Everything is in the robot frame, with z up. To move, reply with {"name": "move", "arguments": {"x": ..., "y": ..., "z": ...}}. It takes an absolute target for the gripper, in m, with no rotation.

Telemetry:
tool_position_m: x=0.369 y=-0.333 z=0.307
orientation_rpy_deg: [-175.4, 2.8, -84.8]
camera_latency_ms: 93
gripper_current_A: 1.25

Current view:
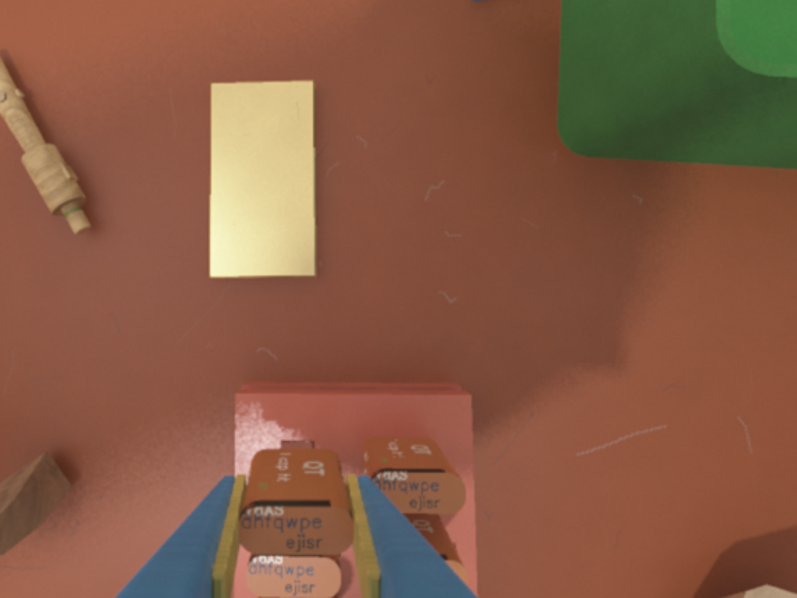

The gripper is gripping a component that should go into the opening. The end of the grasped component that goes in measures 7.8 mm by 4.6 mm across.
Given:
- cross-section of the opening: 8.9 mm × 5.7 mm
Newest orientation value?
[-175.4, 2.8, -84.8]
